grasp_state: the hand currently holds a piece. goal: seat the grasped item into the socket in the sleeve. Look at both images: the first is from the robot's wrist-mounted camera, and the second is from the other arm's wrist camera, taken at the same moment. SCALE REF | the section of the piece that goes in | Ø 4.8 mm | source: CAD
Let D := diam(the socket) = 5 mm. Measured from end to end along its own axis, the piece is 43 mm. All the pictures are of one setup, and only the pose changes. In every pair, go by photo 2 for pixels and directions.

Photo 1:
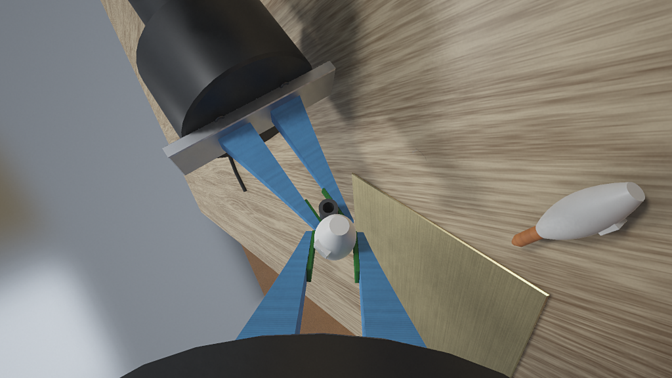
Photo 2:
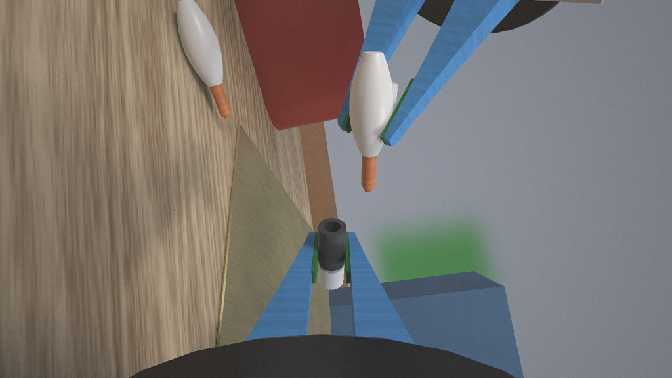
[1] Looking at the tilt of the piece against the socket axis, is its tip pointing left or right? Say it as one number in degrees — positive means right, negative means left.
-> 3
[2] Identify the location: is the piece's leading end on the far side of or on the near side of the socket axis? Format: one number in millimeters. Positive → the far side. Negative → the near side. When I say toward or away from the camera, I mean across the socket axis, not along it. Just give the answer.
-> 18
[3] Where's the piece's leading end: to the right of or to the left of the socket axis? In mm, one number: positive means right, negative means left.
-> 10
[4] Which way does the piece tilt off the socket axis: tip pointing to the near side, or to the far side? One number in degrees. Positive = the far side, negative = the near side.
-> -5
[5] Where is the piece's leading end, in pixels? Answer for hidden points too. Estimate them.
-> (367, 190)

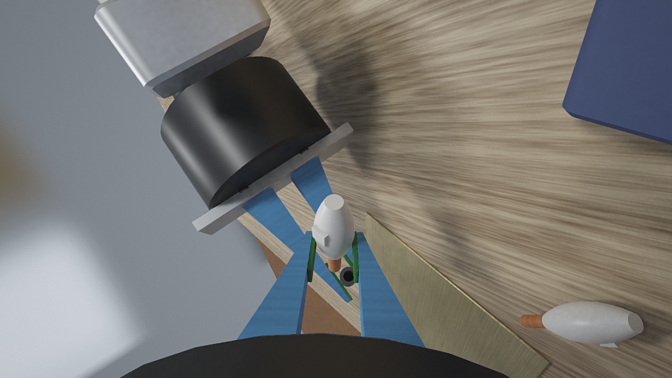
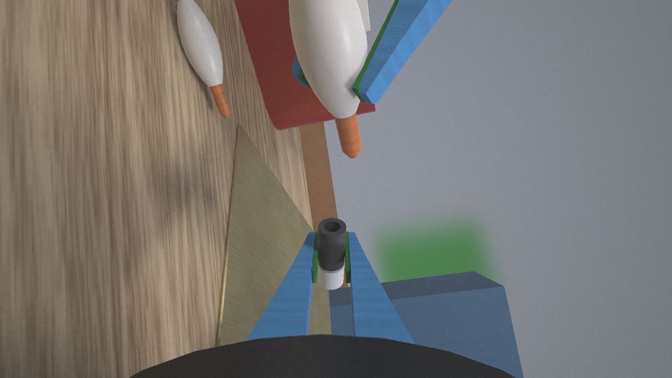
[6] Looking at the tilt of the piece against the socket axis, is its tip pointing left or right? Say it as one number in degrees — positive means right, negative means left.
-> 11
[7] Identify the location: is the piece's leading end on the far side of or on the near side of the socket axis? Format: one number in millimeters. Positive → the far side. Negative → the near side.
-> -4
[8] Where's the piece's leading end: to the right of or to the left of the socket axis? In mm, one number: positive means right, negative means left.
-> 5
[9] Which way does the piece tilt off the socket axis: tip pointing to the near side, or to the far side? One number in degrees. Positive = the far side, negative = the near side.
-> 17
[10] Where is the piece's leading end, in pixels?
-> (353, 155)

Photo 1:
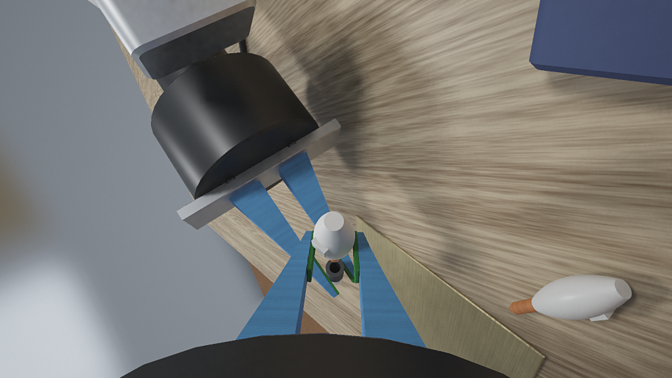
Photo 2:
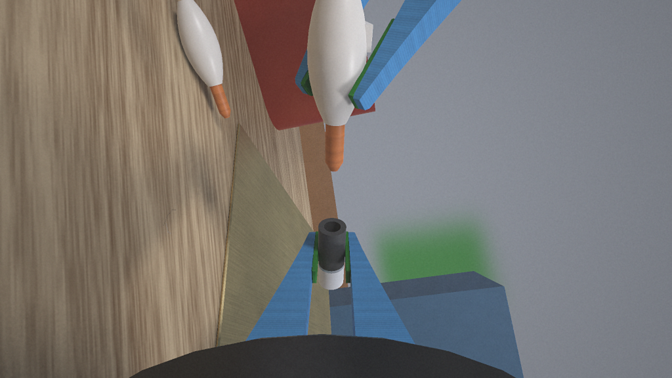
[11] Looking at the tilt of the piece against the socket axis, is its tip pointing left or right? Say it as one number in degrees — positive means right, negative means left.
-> 0
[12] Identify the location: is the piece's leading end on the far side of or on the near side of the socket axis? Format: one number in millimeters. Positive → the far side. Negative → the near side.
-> 0
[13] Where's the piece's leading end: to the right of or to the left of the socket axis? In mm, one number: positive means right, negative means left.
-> 0
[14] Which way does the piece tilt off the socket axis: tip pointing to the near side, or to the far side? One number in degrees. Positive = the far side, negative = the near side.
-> 0
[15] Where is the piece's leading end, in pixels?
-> (333, 169)

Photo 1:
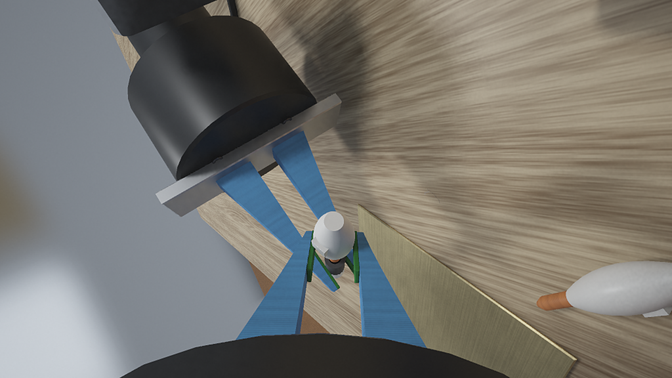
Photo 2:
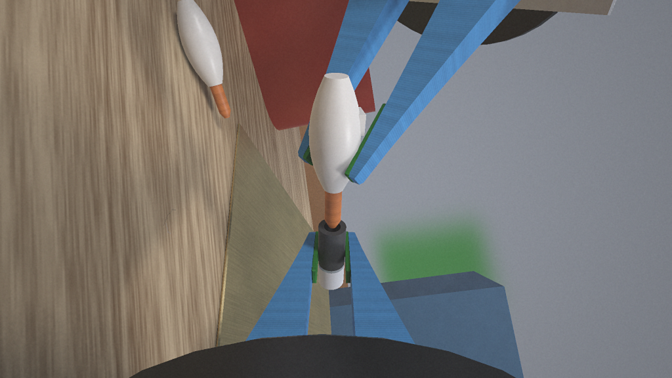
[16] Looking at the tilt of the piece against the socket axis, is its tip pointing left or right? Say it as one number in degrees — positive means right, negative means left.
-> 0
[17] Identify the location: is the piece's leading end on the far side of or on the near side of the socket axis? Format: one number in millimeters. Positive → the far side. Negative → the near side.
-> 0
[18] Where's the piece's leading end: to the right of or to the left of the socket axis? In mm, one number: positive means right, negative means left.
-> 0
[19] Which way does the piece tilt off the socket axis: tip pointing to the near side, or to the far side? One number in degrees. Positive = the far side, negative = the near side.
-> 0
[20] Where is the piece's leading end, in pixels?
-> (332, 225)

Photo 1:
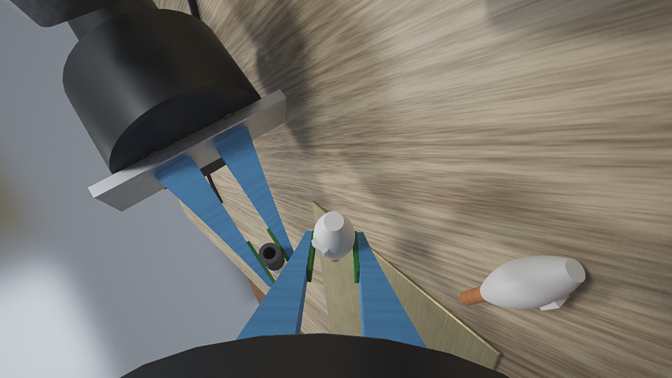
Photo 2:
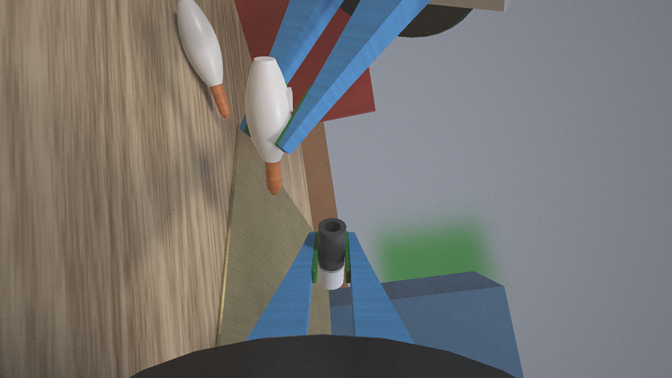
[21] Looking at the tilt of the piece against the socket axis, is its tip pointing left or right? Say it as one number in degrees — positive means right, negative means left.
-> -1
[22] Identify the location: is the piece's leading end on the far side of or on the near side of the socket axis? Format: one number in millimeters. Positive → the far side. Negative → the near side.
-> 19
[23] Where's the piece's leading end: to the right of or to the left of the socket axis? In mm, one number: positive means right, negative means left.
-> -18
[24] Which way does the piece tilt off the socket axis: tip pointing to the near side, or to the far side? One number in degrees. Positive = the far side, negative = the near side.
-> 1
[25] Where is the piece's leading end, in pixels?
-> (274, 193)
